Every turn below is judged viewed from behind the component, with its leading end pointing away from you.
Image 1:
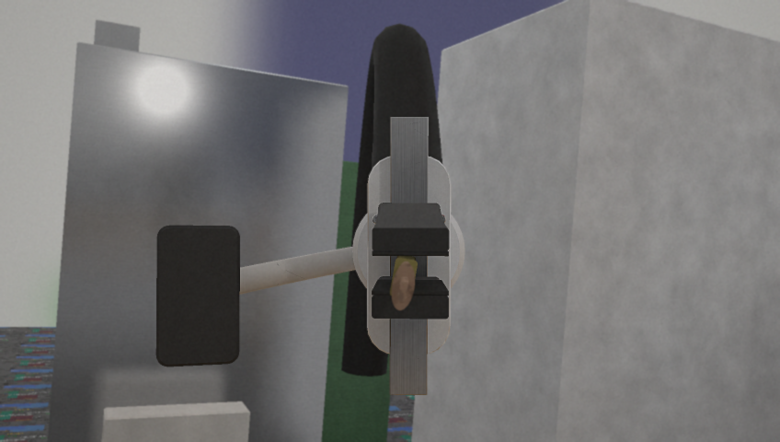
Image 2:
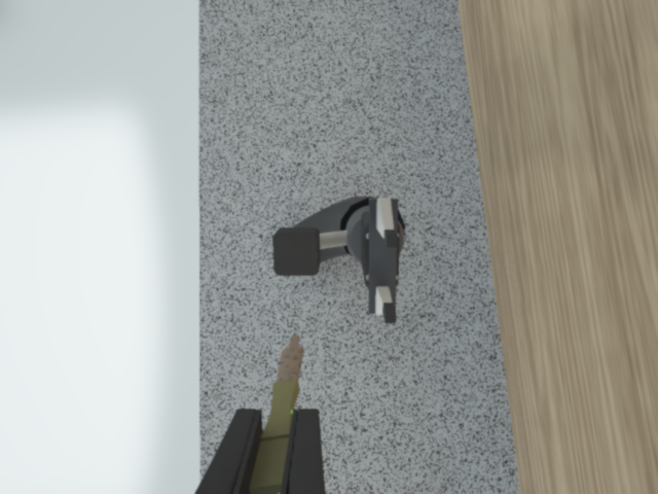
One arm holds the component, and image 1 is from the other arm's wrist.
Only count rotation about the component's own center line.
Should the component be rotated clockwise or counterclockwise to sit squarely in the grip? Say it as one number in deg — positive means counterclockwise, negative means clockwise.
-10
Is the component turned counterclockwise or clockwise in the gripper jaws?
counterclockwise
